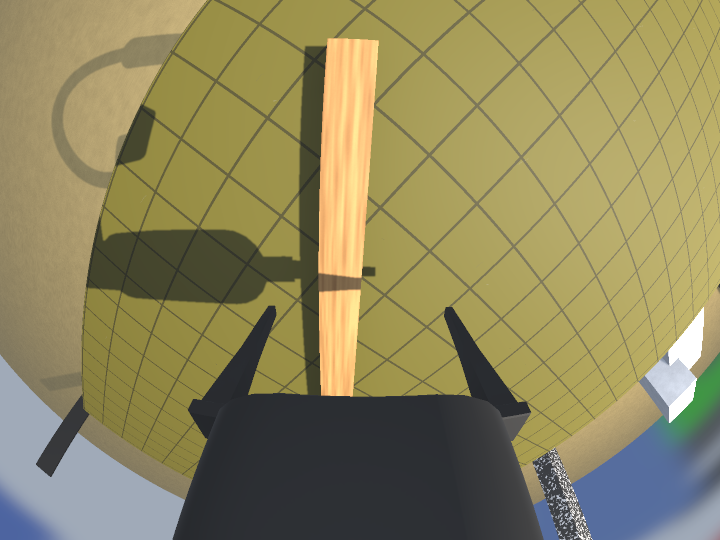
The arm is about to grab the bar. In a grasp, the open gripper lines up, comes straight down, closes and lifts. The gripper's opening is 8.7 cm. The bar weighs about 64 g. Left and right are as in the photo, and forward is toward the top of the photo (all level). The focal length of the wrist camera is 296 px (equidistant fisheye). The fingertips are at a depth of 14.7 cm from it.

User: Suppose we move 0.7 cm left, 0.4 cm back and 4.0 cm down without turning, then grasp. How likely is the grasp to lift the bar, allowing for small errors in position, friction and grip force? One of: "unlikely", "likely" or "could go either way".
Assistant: likely
